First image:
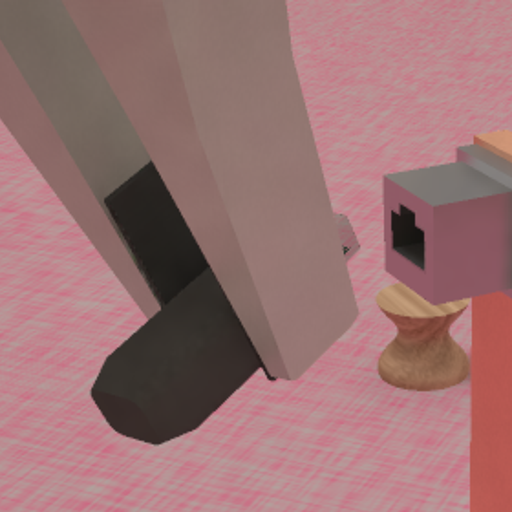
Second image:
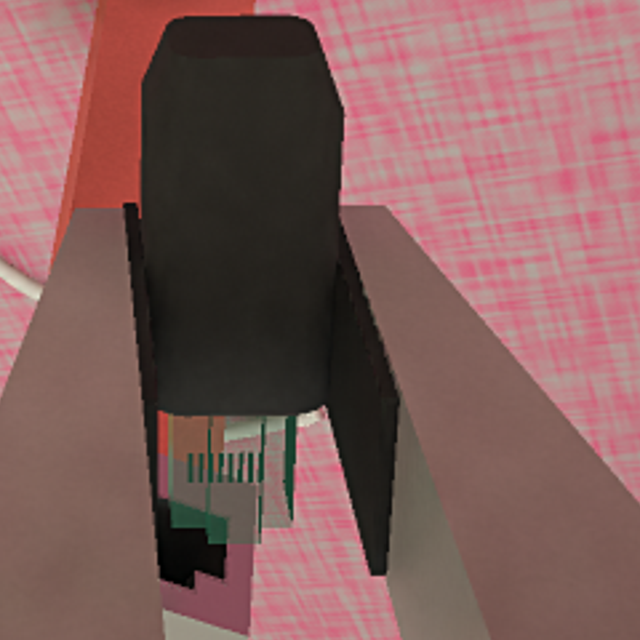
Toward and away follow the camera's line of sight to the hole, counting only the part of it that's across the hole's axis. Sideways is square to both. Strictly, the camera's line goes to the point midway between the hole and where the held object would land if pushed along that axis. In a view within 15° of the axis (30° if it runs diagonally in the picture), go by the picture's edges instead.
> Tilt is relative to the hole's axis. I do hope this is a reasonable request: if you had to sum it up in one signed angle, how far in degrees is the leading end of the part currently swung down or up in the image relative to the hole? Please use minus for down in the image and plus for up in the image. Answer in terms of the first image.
+26.1°
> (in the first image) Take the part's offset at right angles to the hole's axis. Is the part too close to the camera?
Yes.
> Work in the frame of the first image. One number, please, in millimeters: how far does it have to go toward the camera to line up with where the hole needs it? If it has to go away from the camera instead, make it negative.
-1.2 mm
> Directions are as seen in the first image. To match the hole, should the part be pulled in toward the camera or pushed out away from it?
Pushed out
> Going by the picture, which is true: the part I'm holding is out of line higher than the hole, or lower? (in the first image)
higher
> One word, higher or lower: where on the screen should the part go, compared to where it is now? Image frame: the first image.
lower
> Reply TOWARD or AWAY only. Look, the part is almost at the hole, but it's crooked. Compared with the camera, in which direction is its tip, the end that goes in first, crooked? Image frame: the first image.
AWAY
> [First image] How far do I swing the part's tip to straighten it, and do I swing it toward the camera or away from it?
13.4°, toward the camera
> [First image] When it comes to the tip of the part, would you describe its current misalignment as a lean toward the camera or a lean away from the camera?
Away
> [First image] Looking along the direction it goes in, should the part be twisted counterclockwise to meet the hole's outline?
No.
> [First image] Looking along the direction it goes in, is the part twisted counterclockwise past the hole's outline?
Yes.
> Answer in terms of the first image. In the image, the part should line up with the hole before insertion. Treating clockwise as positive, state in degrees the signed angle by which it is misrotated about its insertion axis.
-5.2°
